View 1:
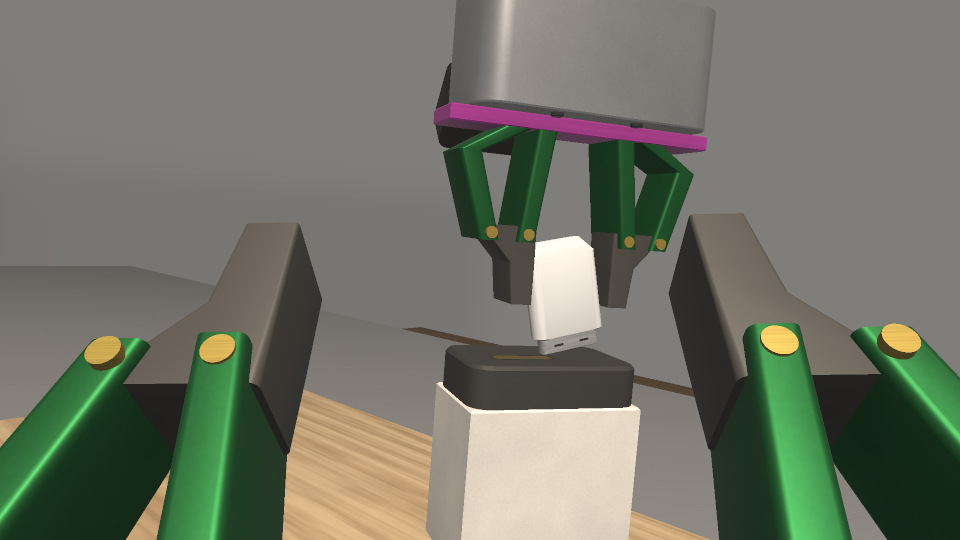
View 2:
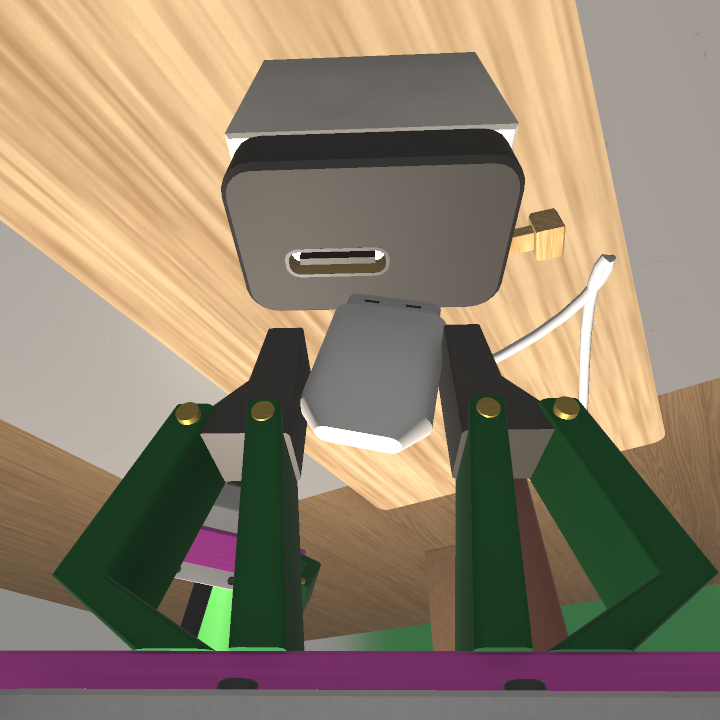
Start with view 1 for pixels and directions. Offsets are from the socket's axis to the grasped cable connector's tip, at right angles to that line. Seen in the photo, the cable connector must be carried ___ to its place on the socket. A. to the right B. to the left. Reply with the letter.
B
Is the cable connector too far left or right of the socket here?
right
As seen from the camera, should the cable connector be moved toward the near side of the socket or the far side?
far
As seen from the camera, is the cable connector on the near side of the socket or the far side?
near
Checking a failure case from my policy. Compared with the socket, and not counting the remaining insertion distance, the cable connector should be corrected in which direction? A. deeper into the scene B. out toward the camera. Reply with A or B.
A
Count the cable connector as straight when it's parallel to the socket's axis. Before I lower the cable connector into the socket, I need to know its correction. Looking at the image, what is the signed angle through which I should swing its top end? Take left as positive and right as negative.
-11°
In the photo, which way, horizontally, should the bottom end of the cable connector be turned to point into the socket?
Left
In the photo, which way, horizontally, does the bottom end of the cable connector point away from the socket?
Right
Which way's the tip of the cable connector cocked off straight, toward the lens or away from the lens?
Away
